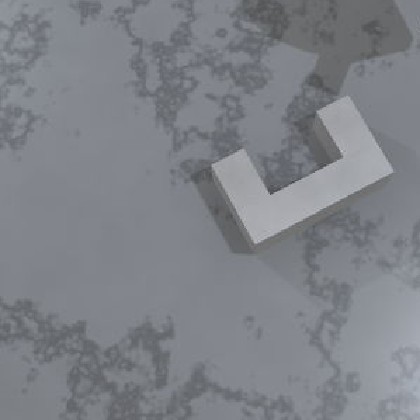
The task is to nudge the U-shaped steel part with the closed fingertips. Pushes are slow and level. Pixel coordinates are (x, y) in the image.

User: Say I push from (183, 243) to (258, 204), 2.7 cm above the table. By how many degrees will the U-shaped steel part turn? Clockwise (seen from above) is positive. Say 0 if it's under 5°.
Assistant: 0
